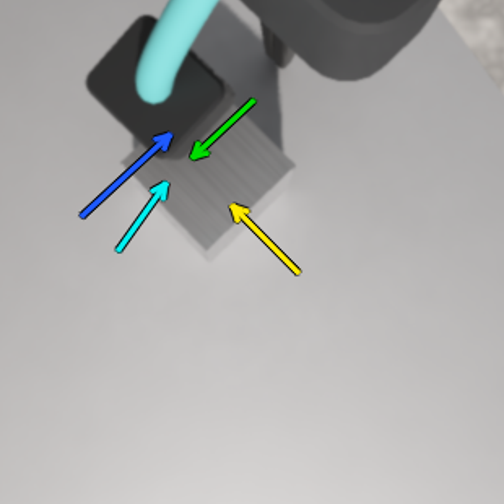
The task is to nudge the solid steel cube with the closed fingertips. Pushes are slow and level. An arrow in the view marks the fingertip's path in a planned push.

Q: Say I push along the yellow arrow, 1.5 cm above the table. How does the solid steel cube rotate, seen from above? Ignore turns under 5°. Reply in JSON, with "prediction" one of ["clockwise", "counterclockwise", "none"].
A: {"prediction": "none"}
